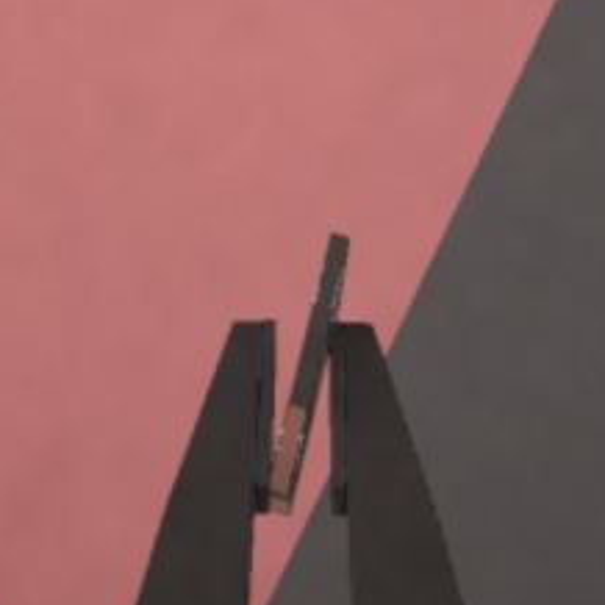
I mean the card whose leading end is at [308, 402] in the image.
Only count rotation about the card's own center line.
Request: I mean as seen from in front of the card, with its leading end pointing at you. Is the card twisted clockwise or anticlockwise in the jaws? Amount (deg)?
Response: anticlockwise, 15°
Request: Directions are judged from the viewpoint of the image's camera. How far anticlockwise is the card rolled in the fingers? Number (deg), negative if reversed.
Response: -15
